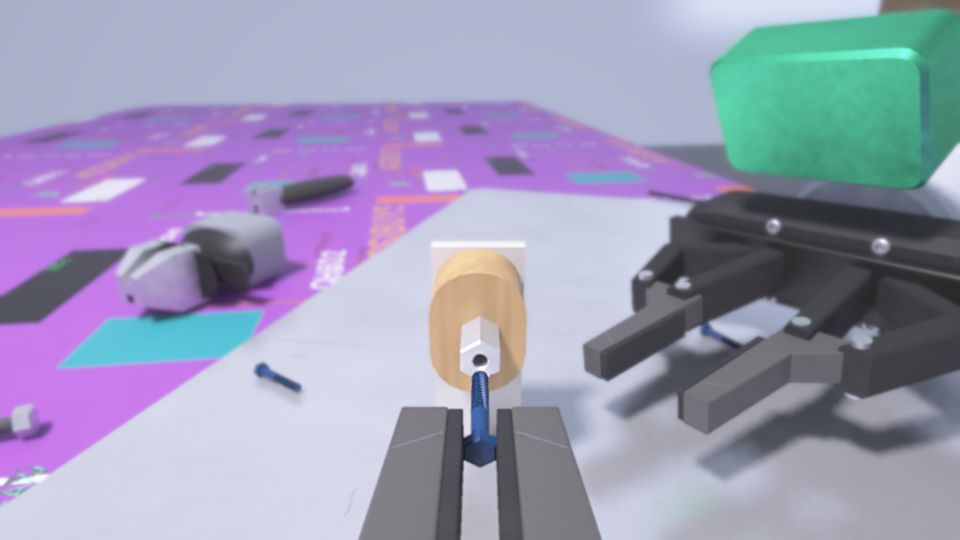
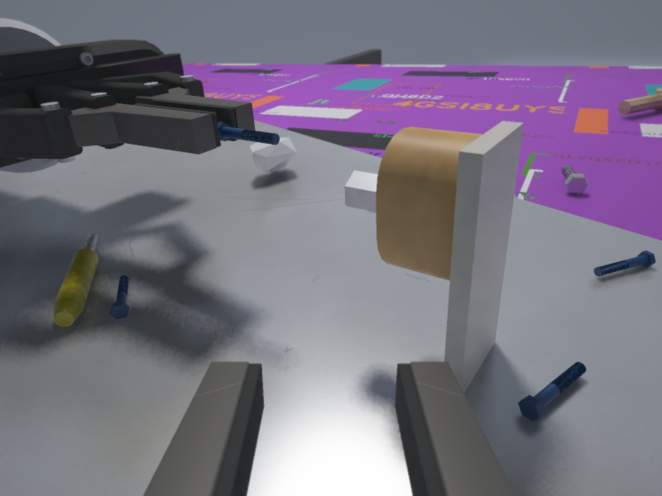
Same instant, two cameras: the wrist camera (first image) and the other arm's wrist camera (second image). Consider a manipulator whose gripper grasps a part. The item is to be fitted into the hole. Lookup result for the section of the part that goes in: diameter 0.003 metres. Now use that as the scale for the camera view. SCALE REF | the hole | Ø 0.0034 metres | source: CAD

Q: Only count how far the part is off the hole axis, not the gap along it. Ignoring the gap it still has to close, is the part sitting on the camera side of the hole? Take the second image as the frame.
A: Yes

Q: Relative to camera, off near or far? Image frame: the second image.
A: Near

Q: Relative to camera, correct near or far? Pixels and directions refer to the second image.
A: Far

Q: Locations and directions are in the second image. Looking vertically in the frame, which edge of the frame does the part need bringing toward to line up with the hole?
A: The bottom edge
